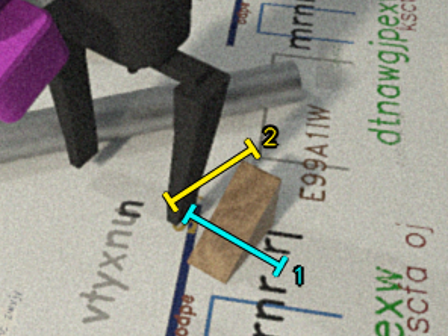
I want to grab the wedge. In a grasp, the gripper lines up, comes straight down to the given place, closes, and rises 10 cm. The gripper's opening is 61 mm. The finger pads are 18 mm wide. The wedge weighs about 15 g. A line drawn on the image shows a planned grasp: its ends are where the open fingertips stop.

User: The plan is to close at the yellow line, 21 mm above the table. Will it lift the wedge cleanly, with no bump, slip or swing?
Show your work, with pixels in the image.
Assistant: Open fingertips: (170, 202) and (252, 148)
Way in: clear.
Between the pads: nothing. They close 4 mm to the side of it.
Answer: No
